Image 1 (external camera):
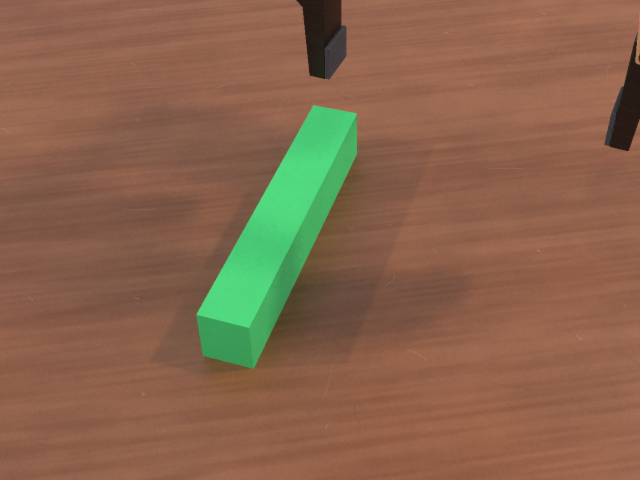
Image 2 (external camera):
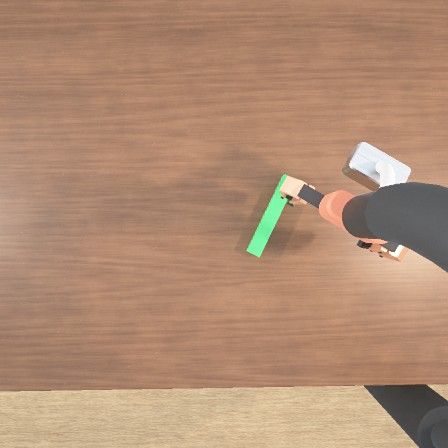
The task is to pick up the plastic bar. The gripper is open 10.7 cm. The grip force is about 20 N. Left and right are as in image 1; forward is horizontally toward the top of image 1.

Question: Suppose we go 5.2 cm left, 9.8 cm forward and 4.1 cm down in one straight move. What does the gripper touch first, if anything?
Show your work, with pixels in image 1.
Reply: Path of the gripper's tip: [467, 98] to [331, 47]
Height above the table: 7.8 cm to 3.7 cm
Nothing is in the way.
Answer: Nothing
